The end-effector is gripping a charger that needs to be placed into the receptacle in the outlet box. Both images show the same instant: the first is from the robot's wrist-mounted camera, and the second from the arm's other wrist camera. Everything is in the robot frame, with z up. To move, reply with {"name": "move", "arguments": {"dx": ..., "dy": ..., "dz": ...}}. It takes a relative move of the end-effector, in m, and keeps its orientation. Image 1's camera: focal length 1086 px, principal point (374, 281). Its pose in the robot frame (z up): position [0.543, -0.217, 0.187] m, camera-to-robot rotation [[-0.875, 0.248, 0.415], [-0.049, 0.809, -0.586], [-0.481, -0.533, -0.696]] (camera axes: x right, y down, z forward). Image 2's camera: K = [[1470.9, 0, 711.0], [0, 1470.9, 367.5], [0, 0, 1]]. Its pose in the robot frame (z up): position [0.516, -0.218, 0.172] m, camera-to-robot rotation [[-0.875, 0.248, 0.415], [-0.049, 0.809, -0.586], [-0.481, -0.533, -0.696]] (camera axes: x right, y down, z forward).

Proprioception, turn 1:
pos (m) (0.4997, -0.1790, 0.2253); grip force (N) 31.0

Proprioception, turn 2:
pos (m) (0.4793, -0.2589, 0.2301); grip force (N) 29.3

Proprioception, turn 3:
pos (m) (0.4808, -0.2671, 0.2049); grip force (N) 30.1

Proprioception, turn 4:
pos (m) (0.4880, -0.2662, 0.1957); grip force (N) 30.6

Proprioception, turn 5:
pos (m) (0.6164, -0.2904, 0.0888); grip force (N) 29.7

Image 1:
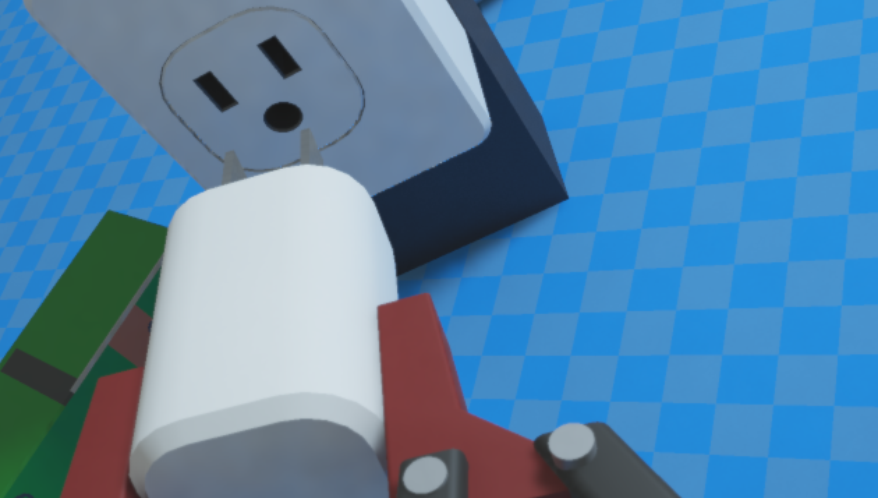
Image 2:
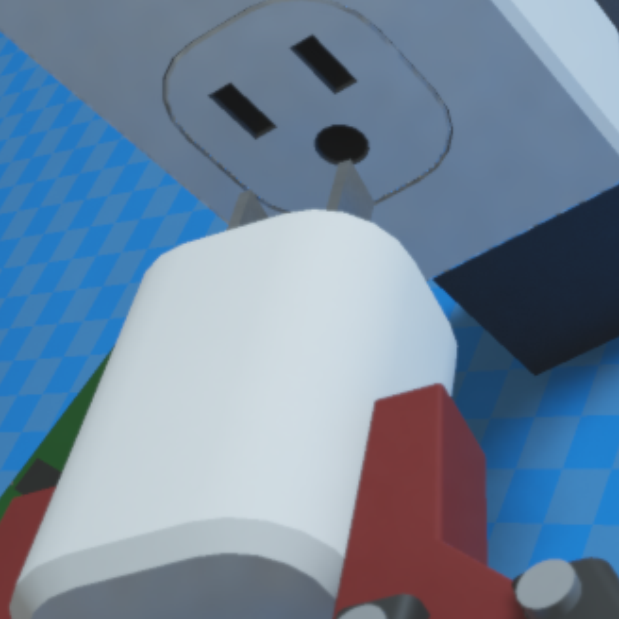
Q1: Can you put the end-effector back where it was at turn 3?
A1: {"name": "move", "arguments": {"dx": -0.1356, "dy": 0.0233, "dz": 0.1161}}

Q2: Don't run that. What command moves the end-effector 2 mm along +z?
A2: {"name": "move", "arguments": {"dx": 0.0000, "dy": 0.0000, "dz": 0.0020}}
